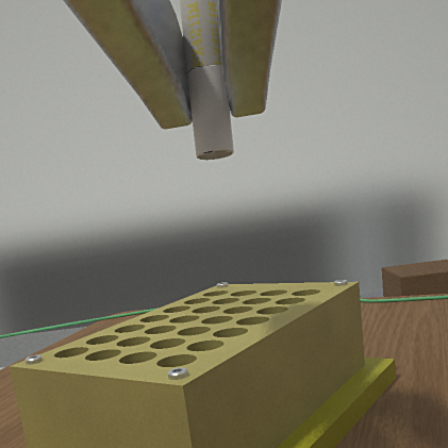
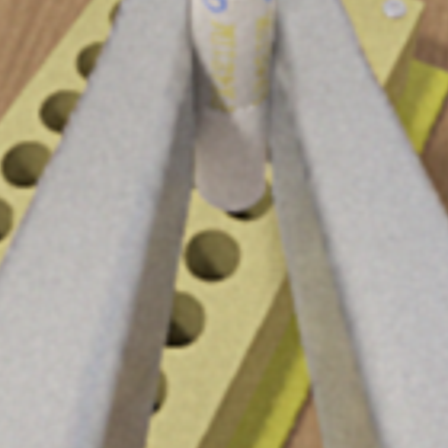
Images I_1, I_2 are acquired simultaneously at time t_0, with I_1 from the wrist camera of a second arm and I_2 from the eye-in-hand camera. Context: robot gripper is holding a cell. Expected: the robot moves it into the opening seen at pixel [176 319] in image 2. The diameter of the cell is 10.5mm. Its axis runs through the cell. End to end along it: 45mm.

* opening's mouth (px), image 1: (205, 345)
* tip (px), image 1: (215, 155)
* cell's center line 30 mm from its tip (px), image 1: (203, 43)
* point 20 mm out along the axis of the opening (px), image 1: (196, 280)
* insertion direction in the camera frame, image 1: [0.14, 0.97, 0.22]
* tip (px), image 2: (230, 183)
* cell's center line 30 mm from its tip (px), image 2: (232, 43)
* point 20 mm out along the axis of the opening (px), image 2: (172, 274)
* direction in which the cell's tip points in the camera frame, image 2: [0.00, 0.74, 0.67]
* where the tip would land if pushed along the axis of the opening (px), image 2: (229, 322)
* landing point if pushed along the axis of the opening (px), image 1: (238, 343)

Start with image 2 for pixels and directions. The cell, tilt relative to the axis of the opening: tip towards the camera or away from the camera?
towards

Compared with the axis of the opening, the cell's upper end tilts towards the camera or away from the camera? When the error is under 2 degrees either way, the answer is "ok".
away

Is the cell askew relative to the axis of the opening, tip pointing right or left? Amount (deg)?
left, 1 degree

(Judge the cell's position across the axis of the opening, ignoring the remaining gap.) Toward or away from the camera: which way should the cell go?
Away from the camera

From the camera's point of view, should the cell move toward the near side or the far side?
Toward the far side.

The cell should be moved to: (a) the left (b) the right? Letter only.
a

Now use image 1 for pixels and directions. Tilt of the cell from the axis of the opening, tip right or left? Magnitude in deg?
left, 1 degree

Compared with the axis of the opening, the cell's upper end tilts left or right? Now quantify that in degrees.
right, 1 degree

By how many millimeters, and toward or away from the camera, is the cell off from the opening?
1.8 mm toward the camera.

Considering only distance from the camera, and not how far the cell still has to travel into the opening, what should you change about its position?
Move it farther from the camera
